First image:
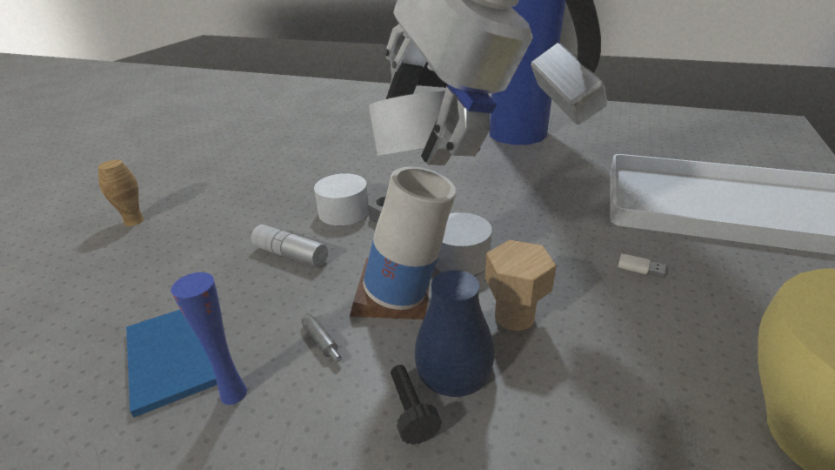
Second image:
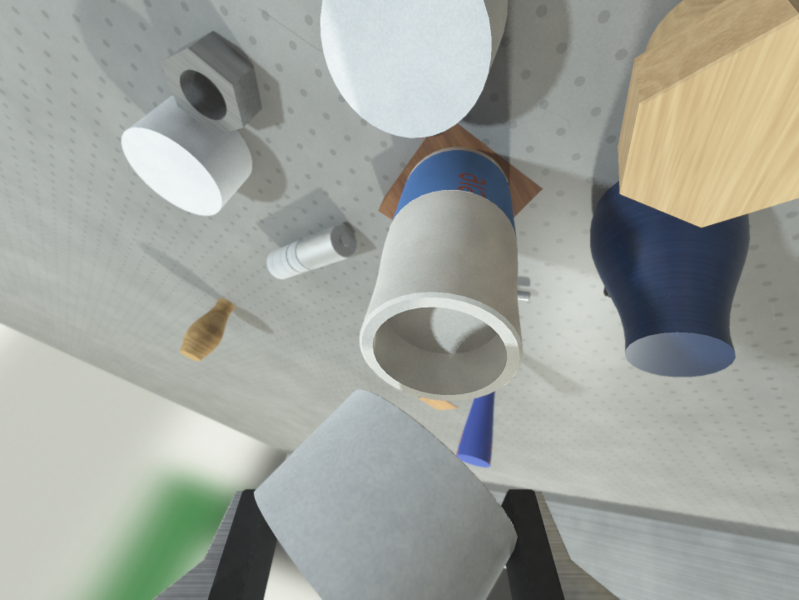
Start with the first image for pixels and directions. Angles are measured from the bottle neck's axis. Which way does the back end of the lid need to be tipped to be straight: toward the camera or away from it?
The back end needs to be tipped toward the camera.
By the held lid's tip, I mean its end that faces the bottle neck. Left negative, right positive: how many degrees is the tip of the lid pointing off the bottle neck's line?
24.5°
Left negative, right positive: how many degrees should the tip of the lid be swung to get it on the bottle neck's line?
-24.5°
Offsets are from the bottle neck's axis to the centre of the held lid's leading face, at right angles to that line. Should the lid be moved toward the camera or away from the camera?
away from the camera
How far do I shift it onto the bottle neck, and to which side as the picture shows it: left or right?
10 mm to the right
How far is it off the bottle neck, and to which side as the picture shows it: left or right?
10 mm to the left
